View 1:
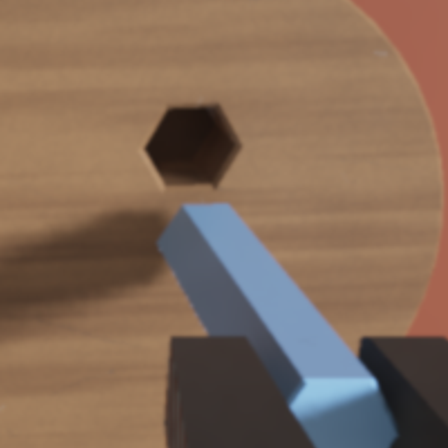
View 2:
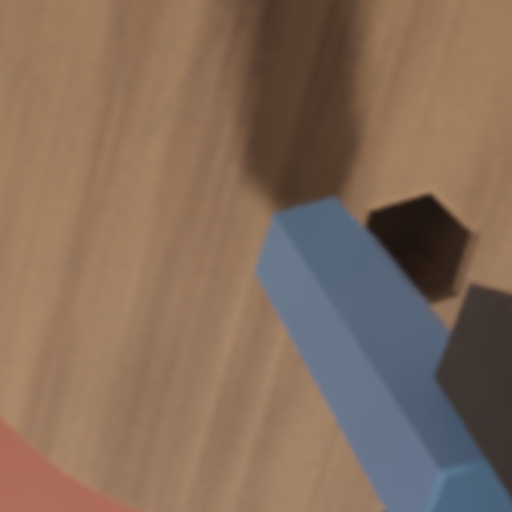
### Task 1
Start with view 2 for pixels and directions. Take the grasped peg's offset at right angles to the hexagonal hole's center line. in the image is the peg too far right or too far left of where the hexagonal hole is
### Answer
too far left
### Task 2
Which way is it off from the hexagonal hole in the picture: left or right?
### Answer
Left
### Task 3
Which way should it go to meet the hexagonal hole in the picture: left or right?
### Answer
Right
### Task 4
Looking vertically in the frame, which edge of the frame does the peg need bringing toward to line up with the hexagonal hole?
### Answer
The bottom edge
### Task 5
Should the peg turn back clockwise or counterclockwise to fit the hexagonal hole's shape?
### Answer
counterclockwise
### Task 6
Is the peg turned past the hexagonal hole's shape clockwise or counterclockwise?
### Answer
clockwise
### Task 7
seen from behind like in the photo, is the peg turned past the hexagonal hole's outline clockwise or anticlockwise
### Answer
clockwise
